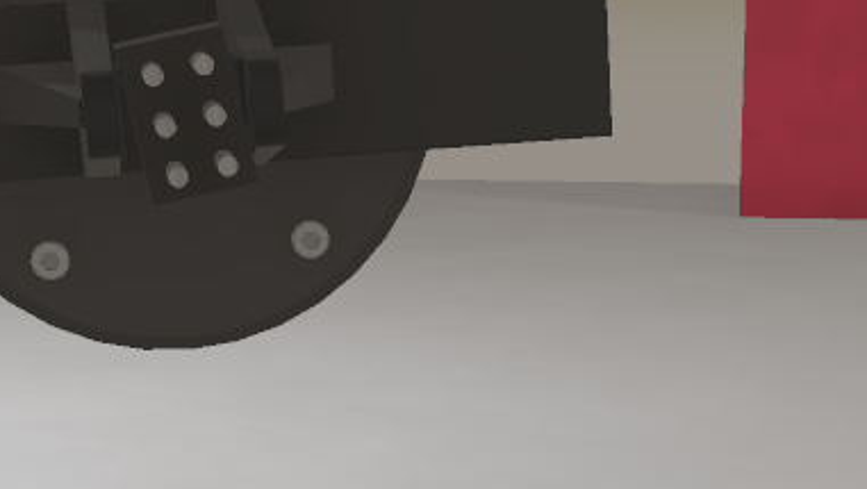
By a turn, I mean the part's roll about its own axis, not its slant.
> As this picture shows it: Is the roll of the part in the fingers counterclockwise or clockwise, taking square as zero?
Counterclockwise
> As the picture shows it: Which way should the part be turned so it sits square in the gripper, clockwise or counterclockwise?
Clockwise
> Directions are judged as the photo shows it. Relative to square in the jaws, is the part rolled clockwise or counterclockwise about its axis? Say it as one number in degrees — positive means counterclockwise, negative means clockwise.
8.5
